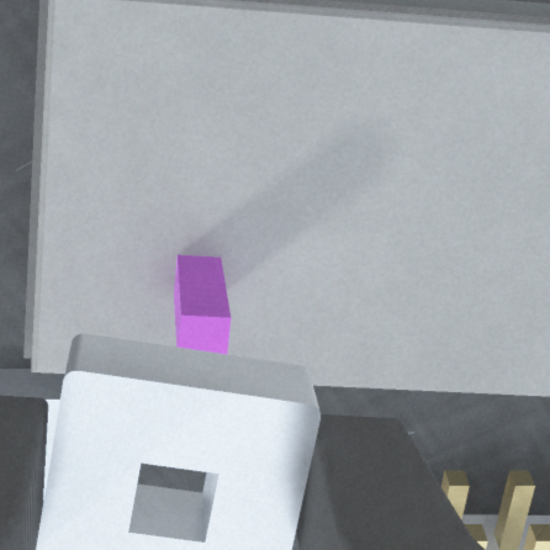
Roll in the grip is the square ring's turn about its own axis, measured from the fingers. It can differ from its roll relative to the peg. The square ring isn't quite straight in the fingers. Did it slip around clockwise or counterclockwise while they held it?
It slipped around clockwise, 5 degrees.
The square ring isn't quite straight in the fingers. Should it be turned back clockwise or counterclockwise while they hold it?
It should be turned back counterclockwise, 5 degrees.
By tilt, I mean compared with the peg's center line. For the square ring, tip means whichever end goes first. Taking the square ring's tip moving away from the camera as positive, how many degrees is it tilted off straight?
3°
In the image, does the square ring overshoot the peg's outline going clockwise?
Yes.
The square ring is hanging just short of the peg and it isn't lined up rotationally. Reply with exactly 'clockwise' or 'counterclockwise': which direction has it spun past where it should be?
clockwise
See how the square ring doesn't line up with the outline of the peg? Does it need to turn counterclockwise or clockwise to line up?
counterclockwise
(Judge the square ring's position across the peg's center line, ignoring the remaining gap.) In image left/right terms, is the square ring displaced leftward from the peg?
Yes
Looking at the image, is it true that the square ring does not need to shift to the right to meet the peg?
No
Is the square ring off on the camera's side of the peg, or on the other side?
the camera's side
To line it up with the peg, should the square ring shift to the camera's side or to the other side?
the other side
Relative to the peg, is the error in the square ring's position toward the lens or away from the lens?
Toward the lens
